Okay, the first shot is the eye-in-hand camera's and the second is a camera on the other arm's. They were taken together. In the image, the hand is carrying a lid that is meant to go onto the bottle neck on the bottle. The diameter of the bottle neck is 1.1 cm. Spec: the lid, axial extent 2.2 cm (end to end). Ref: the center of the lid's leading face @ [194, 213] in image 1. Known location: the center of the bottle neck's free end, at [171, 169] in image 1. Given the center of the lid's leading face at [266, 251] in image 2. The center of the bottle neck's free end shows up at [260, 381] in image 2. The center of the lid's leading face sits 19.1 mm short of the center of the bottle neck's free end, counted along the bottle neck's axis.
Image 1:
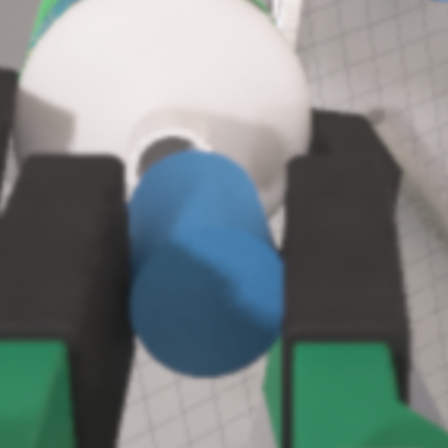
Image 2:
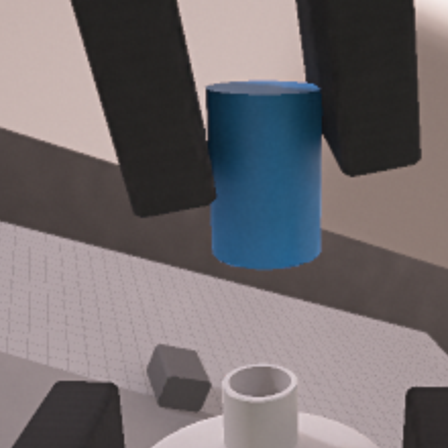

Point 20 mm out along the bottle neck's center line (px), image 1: [181, 231]
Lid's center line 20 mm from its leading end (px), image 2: [264, 103]
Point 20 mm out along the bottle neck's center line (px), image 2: [257, 249]
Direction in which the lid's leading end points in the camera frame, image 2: [-0.01, 0.94, 0.35]
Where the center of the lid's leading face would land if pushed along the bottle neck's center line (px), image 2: [269, 375]
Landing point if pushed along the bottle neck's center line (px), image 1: [183, 157]
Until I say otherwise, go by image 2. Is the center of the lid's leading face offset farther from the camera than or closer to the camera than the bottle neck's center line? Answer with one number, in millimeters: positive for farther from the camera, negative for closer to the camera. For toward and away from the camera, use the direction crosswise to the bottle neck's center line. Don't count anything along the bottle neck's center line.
1.7
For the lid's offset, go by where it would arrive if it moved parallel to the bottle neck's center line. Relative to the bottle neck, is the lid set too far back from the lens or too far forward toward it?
Too far back from the lens, 1.7 mm.
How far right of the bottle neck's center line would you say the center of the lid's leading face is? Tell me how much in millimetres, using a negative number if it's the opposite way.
1.3
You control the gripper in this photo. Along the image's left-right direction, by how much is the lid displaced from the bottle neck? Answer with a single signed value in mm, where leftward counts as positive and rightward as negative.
-1.3 mm
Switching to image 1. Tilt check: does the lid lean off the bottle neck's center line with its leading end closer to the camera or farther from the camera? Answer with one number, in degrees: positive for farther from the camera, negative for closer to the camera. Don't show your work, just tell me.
0.0
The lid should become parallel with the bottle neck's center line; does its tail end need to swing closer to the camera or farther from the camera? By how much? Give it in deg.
0.0 deg
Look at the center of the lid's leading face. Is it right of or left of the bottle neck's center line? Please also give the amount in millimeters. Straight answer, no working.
Right, 1.7 mm
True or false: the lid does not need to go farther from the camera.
False
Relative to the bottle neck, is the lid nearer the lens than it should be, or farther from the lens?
Nearer
